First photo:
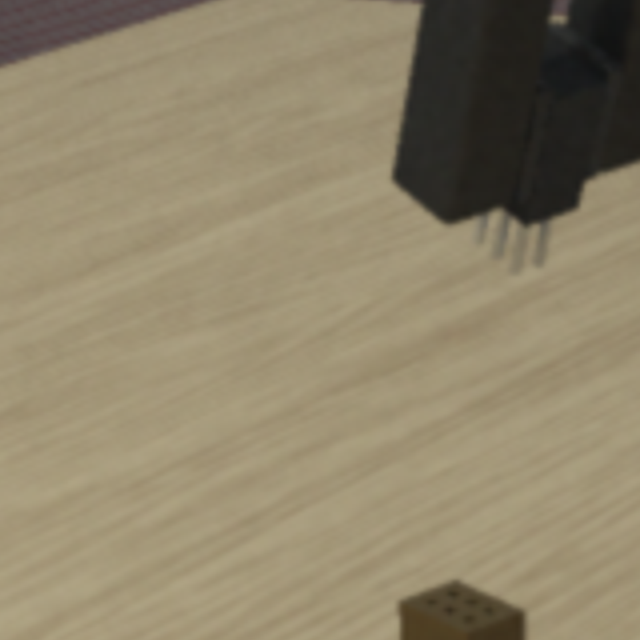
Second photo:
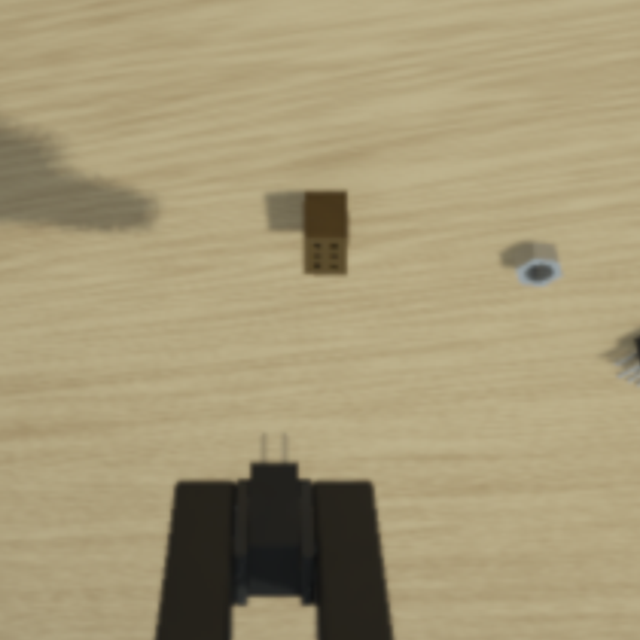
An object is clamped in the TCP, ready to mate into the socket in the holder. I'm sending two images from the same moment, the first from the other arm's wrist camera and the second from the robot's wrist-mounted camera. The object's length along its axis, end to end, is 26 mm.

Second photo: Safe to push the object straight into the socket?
No. Swing the object's rear end 3 degrees left and 21 degrees away from the camera, pivoting on its tip. Move the object 8.8 mm right. Then push it straight in.
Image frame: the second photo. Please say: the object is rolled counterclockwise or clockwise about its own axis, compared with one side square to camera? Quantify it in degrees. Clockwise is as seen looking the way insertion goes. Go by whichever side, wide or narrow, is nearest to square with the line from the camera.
Hard to tell from this view: probably between 9 degrees clockwise and 21 degrees counterclockwise. A closer look or another angle would help.
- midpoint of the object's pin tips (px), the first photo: (507, 253)
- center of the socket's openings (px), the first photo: (461, 605)
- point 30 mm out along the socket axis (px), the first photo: (453, 381)
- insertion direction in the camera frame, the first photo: [0.12, 0.93, 0.35]
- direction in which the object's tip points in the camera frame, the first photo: [-0.01, 0.76, 0.65]
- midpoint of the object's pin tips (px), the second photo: (274, 449)
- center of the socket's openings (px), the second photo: (325, 256)
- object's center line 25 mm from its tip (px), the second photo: (274, 565)
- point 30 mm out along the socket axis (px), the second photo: (324, 381)
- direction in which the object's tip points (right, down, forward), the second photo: [0.00, -0.45, 0.89]
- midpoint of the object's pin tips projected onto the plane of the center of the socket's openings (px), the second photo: (284, 255)
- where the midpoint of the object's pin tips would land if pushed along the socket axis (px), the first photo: (516, 586)
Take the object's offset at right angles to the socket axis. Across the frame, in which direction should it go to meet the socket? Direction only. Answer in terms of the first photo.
left
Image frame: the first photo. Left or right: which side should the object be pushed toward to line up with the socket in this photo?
left
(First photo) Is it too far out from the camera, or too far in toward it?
Too far out from the camera, 5.5 mm.
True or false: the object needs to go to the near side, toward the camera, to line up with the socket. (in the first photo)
True
